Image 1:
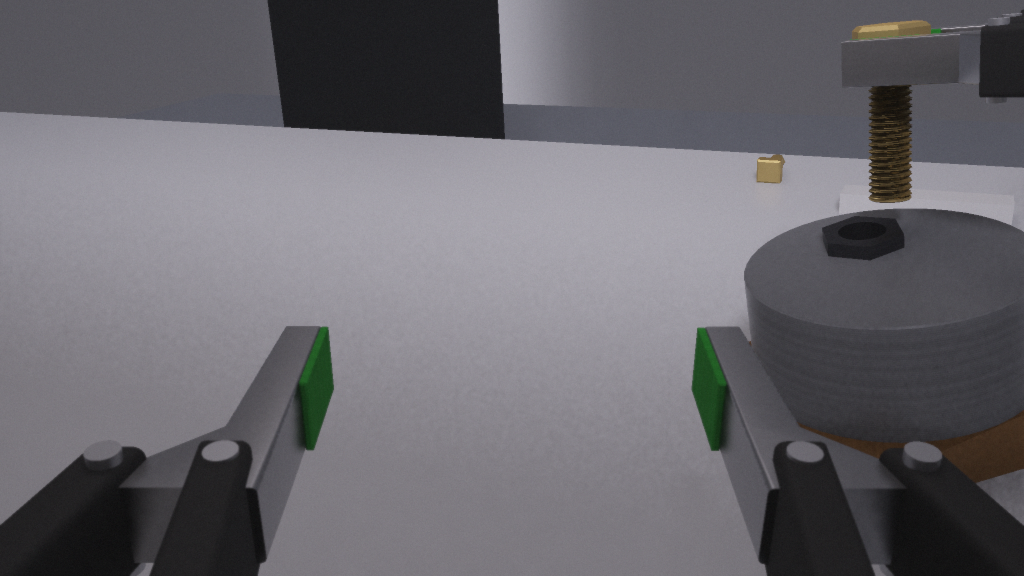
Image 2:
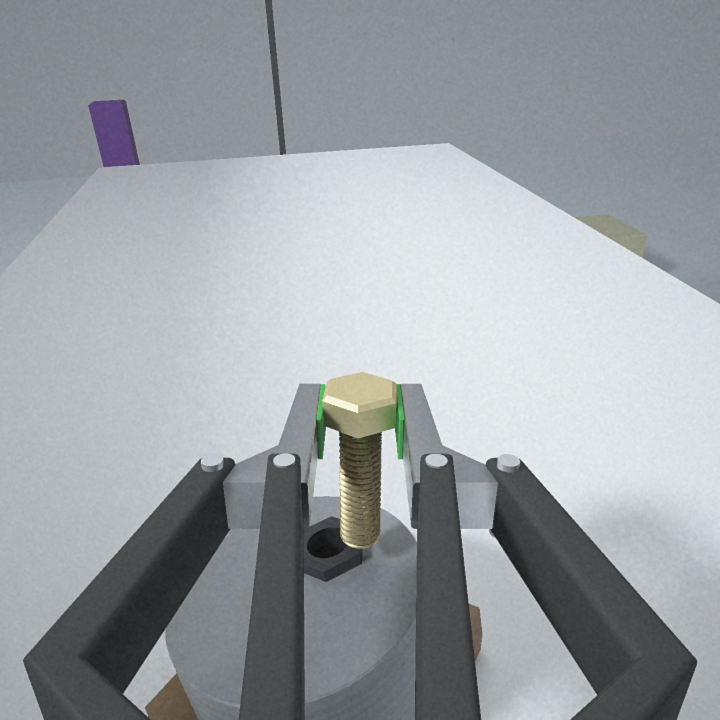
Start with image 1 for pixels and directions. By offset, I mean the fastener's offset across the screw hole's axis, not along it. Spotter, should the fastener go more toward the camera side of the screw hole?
Yes

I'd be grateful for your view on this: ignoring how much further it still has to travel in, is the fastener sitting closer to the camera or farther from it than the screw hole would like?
farther

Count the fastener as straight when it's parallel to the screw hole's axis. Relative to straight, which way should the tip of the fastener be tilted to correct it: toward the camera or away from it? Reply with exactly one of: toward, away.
away

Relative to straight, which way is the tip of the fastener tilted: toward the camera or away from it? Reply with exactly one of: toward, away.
toward

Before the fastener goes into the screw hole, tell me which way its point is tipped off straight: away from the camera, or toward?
Toward

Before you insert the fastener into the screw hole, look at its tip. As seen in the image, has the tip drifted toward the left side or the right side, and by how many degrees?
The left side, 2 degrees

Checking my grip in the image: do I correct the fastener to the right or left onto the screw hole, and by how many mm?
Left, 8 mm

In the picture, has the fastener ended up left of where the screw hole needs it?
No
